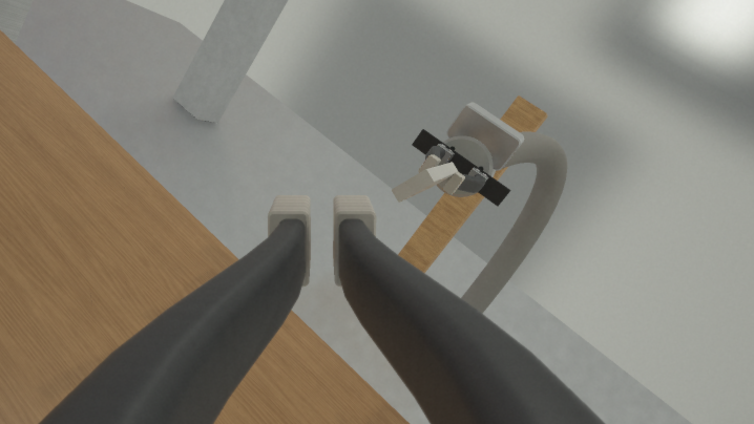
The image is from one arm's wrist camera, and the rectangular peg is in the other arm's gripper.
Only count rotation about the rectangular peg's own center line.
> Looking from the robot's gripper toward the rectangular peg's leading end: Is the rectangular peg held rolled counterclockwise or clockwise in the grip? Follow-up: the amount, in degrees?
Counterclockwise, 23°
